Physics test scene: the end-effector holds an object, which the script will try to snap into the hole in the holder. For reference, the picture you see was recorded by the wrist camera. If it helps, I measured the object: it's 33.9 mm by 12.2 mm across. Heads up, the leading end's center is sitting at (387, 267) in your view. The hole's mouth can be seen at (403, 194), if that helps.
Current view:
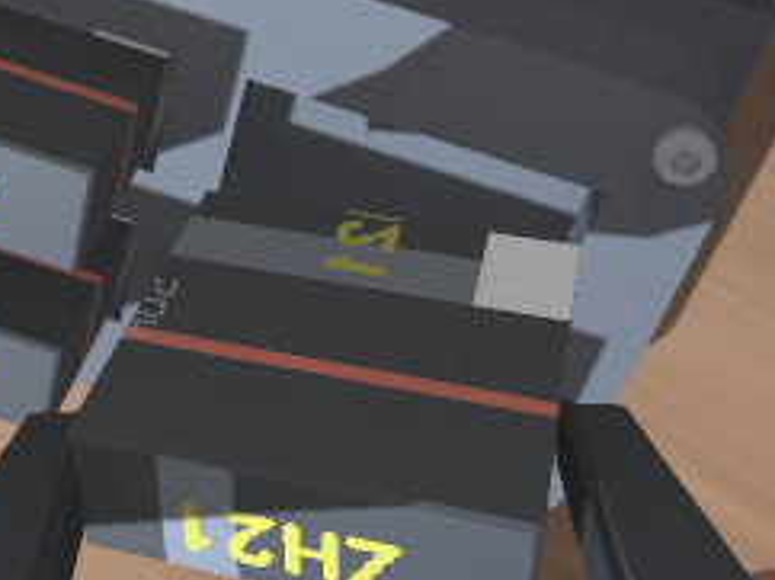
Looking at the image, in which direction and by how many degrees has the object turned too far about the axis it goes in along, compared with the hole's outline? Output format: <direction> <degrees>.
counterclockwise 15
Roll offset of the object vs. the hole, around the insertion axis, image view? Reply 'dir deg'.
ccw 15
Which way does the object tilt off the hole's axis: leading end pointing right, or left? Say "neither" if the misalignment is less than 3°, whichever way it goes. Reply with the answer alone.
Right
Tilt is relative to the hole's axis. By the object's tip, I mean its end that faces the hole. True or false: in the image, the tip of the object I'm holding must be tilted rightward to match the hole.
False
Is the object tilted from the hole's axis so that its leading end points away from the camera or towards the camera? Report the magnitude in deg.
1° towards
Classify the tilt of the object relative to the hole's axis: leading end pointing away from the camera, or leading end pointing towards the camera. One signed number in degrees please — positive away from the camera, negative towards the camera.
-1
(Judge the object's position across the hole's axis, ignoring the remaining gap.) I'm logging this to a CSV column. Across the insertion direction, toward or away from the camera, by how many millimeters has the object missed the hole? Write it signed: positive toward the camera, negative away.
0.7
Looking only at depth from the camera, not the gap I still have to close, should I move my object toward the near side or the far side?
Toward the far side.
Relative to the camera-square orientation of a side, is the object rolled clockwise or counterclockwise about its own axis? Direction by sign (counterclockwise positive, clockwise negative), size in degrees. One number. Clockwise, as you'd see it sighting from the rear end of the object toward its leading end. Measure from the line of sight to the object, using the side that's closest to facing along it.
+14
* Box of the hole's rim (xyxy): [217, 78, 605, 304]
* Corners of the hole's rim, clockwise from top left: (246, 78), (605, 193), (553, 304), (217, 194)
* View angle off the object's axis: 41°
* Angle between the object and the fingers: 17°
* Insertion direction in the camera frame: [0.20, -0.47, 0.86]
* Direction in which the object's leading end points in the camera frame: [0.26, -0.48, 0.84]
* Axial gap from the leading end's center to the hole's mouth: 12.6 mm
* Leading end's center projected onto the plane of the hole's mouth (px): (405, 188)
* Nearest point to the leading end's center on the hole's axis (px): (385, 272)
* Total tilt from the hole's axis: 4°
